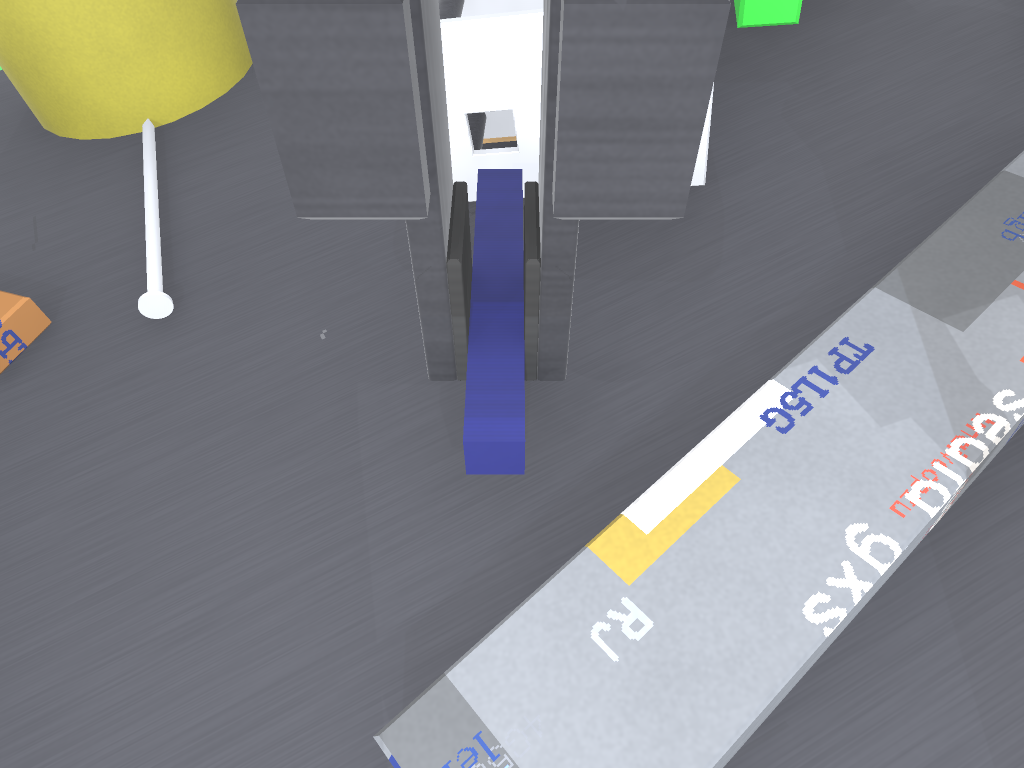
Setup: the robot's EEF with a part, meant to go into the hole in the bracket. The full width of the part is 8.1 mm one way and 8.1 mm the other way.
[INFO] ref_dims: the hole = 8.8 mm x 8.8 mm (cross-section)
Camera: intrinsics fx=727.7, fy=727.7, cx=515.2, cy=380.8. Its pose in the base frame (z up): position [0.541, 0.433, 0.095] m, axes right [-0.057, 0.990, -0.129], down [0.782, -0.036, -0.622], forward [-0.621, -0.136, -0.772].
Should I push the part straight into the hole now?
Not yet. Swing the part's rear end 3° to the left, pivoting on its leading end. Roll it 7° anticlockwise, as seen from its rear end. Move the part 3 mm to the left and 4 mm nearer to the camera. Then guide it straight in.

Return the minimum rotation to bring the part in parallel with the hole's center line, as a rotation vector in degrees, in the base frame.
[0, 0, -3]

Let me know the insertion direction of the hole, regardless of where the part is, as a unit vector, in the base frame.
[-1.00, 0.00, 0.00]

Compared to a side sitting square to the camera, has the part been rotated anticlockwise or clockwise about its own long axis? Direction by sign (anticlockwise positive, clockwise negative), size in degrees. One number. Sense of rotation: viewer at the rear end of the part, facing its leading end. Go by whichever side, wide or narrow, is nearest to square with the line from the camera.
2

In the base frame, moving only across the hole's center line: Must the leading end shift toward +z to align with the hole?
Yes

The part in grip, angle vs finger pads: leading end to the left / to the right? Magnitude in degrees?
0°

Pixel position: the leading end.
(500,187)

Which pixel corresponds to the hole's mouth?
(492,133)

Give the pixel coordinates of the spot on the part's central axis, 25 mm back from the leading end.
(498,280)

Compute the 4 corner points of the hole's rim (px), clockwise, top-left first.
(465,114), (512,110), (518,151), (473,155)

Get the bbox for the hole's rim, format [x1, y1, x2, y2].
[465, 110, 518, 155]

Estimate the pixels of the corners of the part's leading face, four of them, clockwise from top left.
(478,168), (522,168), (522,205), (479,205)

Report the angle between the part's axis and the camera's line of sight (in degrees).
36

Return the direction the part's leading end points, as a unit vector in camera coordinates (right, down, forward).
[0.00, -0.77, 0.63]

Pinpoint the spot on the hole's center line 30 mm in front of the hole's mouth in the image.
(478,237)

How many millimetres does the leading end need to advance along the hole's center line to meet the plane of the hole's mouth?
11 mm

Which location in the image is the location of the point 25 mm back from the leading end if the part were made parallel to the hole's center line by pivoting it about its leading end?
(489,281)

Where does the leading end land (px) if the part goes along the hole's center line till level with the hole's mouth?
(504,153)
